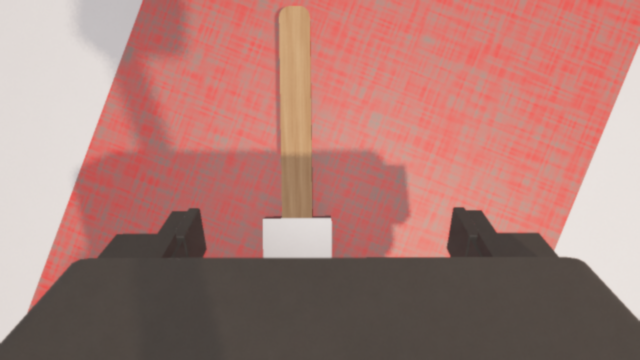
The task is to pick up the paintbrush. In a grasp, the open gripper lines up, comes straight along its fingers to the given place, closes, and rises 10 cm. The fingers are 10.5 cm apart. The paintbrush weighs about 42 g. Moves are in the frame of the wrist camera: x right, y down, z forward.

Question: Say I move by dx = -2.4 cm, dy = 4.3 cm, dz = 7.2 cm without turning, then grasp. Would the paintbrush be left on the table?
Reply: No.

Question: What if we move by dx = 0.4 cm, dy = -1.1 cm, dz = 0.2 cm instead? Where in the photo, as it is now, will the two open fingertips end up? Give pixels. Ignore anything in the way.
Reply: [214, 202] and [456, 201]

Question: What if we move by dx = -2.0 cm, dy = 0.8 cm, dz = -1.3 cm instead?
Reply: [143, 254] and [409, 253]

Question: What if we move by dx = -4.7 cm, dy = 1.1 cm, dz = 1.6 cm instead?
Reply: [113, 248] and [336, 247]

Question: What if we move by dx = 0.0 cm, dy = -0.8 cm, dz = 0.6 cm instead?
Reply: [207, 208] and [444, 207]
